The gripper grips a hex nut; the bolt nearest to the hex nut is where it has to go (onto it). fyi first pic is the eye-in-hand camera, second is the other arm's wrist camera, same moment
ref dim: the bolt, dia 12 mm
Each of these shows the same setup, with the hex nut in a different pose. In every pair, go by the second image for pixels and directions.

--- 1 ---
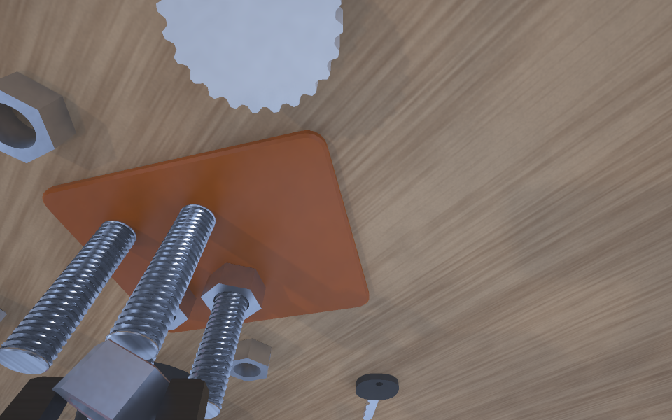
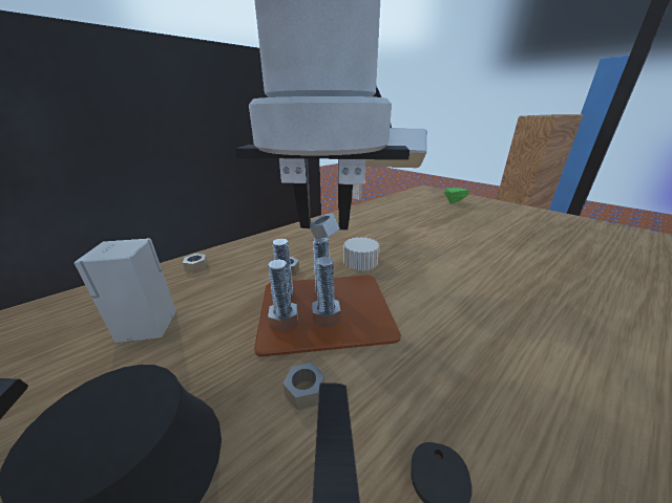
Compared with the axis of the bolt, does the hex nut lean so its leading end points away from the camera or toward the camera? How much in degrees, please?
2° toward

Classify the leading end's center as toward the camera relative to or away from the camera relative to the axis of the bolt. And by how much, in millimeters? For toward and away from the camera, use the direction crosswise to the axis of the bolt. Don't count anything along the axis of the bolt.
0.4 mm away

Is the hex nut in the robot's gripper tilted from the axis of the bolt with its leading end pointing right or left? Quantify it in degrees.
22° right
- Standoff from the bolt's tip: 5.7 mm

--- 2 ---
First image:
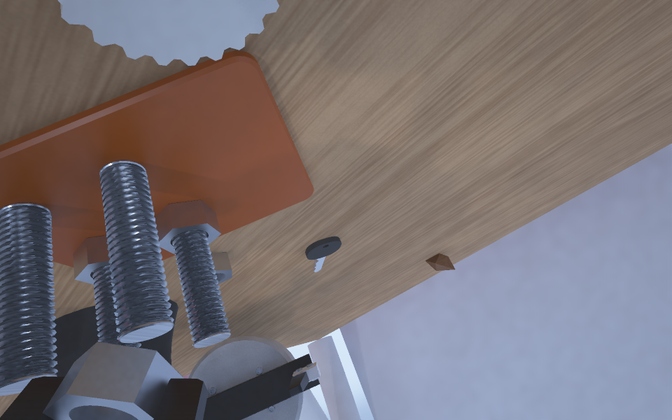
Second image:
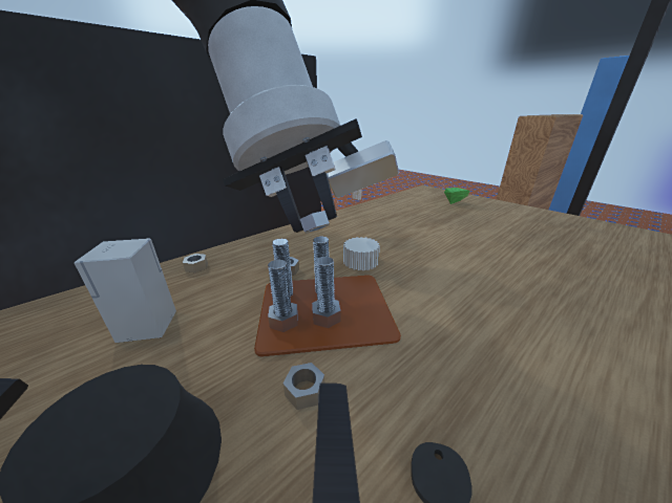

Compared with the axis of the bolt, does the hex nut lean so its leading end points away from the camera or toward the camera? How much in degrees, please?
29° toward

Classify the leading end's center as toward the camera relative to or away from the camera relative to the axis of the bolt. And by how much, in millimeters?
3.7 mm away

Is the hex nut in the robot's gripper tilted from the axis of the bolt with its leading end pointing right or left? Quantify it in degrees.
17° right
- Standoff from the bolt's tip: 7.1 mm

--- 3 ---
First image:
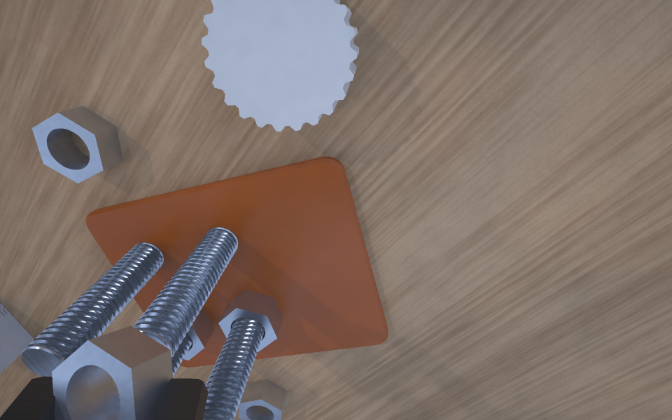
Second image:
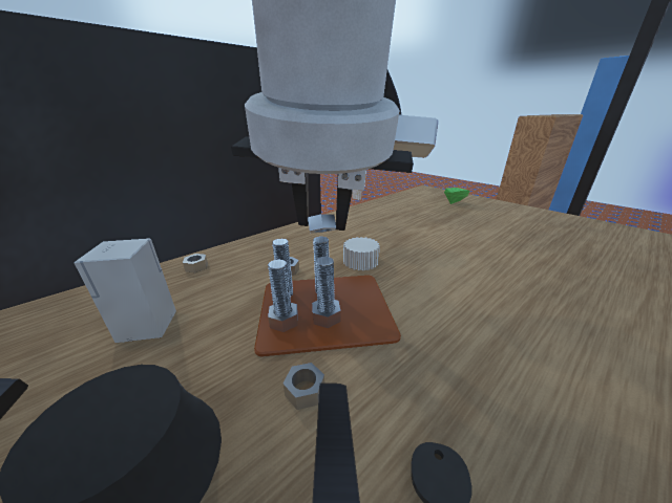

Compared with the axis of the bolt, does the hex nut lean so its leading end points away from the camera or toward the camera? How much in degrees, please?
31° toward

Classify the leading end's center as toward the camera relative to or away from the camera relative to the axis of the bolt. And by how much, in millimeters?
0.4 mm toward

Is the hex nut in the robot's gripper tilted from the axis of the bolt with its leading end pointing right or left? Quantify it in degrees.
5° right
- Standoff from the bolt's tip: 7.1 mm

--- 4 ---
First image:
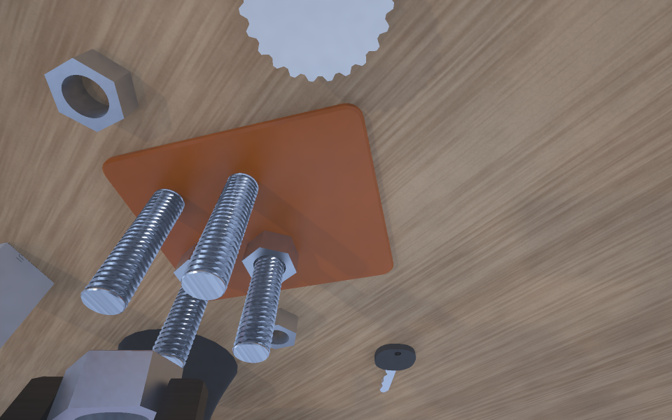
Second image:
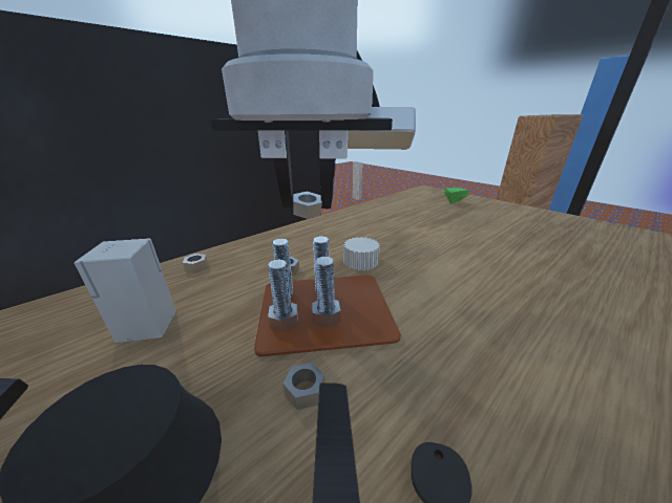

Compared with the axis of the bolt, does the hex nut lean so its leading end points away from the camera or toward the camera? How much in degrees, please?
10° away

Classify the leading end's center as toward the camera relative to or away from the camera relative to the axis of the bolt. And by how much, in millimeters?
1.6 mm away

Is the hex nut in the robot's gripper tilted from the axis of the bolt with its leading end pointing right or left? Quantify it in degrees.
5° left
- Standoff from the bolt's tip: 21.9 mm

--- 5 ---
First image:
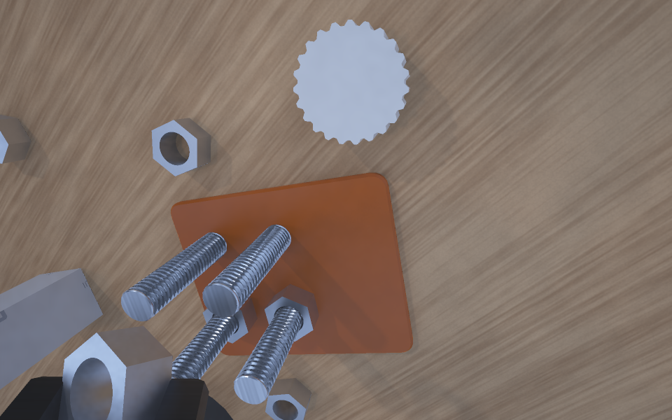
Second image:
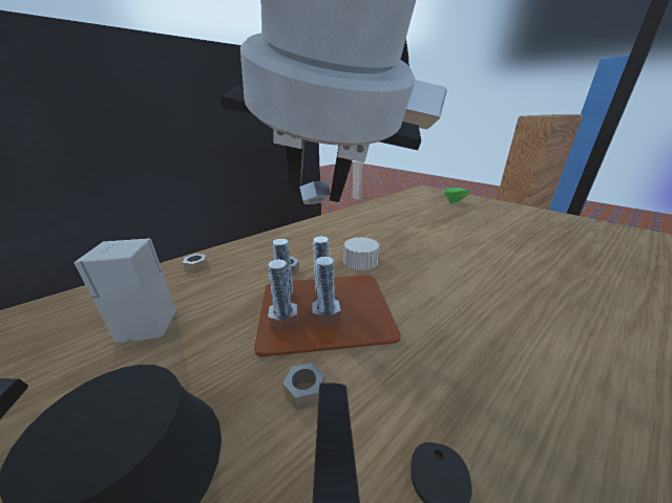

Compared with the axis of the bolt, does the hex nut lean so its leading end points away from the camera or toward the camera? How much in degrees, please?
29° toward

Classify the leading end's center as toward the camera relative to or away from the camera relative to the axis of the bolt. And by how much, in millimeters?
0.2 mm away

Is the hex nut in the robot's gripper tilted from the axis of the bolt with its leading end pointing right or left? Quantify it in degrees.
11° right
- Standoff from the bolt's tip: 30.2 mm
